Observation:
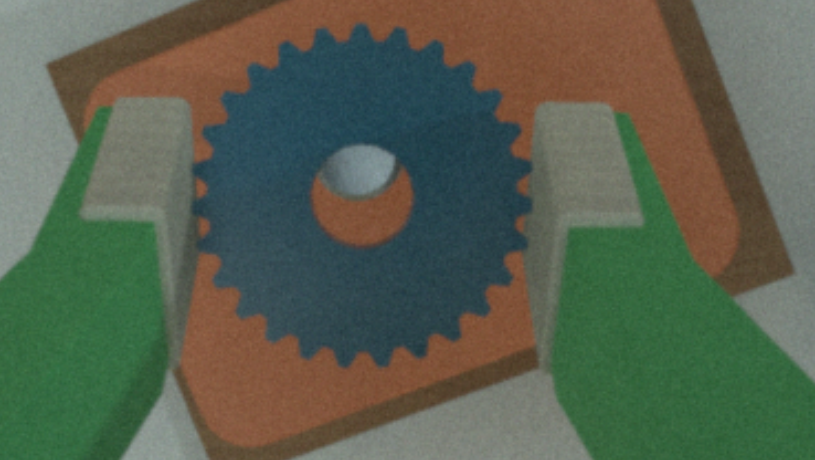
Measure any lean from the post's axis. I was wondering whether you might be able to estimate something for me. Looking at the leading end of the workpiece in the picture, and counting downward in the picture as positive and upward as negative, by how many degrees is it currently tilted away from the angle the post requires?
+3°

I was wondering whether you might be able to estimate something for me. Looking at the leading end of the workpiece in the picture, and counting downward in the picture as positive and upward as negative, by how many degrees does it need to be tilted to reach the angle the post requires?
-3°

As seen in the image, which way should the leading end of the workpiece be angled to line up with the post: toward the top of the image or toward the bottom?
top

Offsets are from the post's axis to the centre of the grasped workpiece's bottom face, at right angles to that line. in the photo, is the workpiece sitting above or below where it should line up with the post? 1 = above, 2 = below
2

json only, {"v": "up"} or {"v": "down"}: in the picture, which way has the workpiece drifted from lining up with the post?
{"v": "down"}

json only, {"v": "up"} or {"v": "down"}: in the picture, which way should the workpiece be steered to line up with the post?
{"v": "up"}

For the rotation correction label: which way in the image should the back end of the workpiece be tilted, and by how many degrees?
Left, 5°

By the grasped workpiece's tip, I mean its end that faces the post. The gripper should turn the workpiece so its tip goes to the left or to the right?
So the tip goes to the right.

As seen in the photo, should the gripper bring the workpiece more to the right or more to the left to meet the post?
It should bring it more to the left.

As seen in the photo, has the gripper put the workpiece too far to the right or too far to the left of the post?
It has put it too far to the right.
